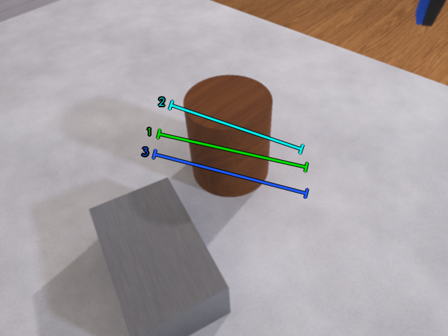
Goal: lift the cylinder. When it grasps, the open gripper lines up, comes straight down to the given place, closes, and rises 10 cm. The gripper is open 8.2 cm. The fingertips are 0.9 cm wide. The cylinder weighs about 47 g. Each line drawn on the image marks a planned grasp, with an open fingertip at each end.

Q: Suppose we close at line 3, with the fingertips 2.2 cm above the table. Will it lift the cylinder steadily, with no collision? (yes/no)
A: no
